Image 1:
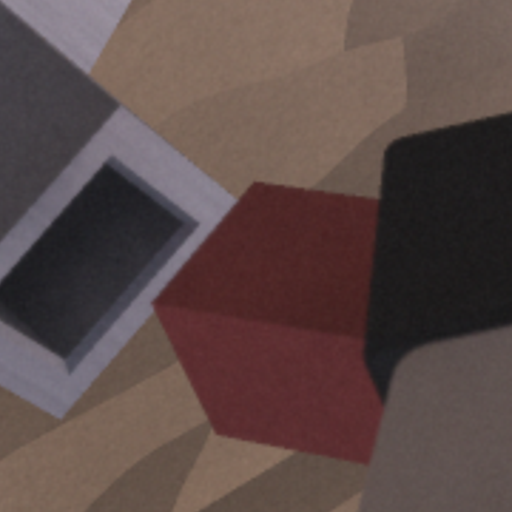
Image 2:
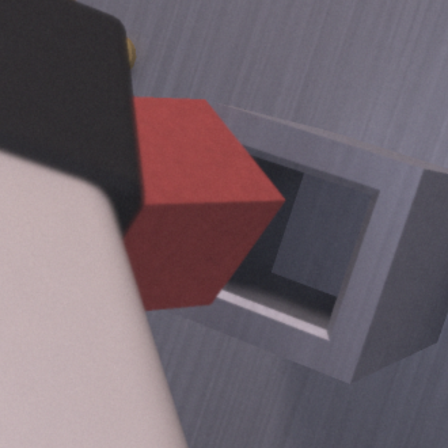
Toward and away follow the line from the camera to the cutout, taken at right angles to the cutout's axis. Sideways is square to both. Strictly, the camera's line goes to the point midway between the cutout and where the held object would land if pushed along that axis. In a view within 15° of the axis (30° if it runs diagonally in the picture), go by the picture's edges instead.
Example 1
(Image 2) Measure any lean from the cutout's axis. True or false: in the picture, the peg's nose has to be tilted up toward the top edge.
False
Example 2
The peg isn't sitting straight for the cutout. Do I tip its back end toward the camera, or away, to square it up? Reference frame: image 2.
Toward
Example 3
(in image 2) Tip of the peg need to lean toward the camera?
No
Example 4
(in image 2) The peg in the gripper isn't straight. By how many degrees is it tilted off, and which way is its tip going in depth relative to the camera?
26°, tip toward the camera
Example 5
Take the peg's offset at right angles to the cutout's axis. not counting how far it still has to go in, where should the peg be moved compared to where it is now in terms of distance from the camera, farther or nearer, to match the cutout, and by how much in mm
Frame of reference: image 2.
nearer, 2 mm
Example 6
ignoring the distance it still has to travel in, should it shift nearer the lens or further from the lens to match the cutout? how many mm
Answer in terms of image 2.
nearer the lens, 2 mm
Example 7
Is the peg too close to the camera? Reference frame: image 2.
No.
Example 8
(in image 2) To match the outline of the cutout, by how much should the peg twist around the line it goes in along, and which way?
Anticlockwise, 25°.
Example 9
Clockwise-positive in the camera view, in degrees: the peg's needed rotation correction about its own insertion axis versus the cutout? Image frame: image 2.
-25°
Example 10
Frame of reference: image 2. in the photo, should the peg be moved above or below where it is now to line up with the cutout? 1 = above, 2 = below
2
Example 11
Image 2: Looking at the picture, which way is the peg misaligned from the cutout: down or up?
Up
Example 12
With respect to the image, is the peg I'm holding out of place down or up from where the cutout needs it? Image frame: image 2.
up
